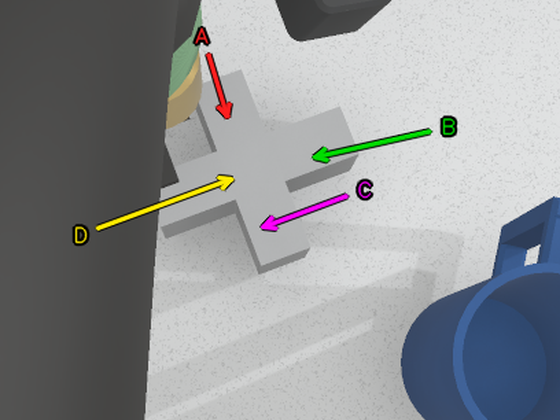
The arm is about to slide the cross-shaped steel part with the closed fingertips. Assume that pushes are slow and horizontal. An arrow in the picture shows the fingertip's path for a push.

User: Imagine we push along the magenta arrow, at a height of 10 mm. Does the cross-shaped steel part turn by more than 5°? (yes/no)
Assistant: yes
